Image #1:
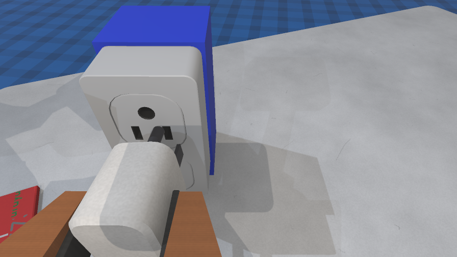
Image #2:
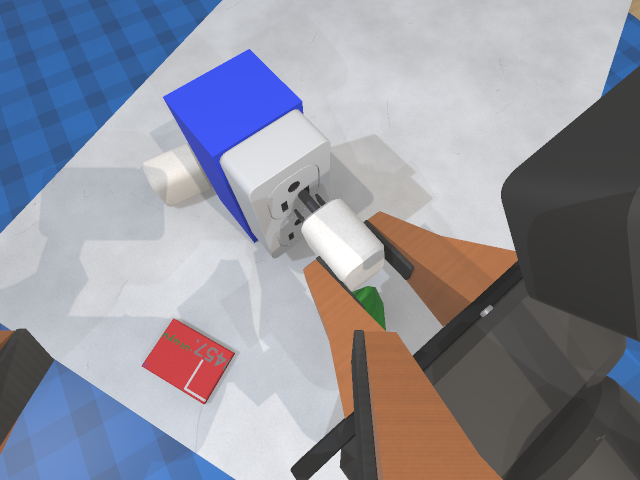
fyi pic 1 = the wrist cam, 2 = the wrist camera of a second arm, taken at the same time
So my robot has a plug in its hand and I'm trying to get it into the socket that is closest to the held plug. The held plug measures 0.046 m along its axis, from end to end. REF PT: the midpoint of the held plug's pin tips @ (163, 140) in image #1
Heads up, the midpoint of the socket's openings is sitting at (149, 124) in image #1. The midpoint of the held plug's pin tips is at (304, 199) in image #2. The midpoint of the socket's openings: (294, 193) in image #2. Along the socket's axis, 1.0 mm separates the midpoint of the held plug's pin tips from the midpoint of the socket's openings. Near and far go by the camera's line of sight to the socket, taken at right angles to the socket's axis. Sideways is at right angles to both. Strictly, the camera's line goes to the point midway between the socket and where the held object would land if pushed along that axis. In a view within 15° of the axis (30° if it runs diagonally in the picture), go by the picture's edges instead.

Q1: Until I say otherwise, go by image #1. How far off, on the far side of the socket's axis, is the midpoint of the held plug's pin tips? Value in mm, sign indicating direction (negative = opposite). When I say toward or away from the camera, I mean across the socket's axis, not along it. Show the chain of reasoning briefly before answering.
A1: Image #1: tip at (163, 140), socket at (149, 124)
Image #2: tip at (304, 199), socket at (294, 193)
Let g be the gap along the axis, d the offset away from image #1's camera, and s the offset to the right in image #1
s ≈ 6.9 mm
In image #1 it looks 5.0 mm out along the axis: 0.73 g + 0.68 d - 0.03 s = 5.0
In image #2 it looks 1.5 mm across the axis (right is positive): -0.61 d + 0.79 s = 1.5
Solving: g = 1.1 mm, d = 6.5 mm
Answer: 6.5
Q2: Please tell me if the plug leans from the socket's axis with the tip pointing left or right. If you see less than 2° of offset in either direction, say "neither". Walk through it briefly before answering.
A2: Tip at (163, 140)
30 mm back along its center line: (139, 200)
If it were straight, that would be at (146, 206)
The difference has a component of 8.4 px left
At about 3.08 px/mm, that's 8.4 / 3.08 = 2.7 mm
Its tail end leans asin(2.7 / 30) = 5° that way, so its tip points right
Answer: right
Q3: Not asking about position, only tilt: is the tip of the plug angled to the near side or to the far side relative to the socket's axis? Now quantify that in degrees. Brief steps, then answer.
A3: Tip at (163, 140)
30 mm back along its center line: (139, 200)
If it were straight, that would be at (146, 206)
The difference has a component of 3.2 px to the near side
At about 1.44 px/mm, that's 3.2 / 1.44 = 2.2 mm
Its tail end leans asin(2.2 / 30) = 4° that way, so its tip points to the far side
Answer: 4° to the far side
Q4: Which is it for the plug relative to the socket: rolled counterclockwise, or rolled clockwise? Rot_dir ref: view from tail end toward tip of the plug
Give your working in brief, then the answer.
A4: Across its tip, its midline runs from (147, 141) to (179, 139)
Matched to the socket, that would run from (146, 139) to (179, 141)
So it's rolled about 7° counterclockwise
Answer: counterclockwise
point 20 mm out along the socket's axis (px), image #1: (136, 164)
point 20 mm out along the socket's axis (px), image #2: (322, 224)
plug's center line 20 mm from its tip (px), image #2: (329, 228)
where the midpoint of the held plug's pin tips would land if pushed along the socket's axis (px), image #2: (303, 197)
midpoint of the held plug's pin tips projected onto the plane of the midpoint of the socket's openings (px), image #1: (163, 138)
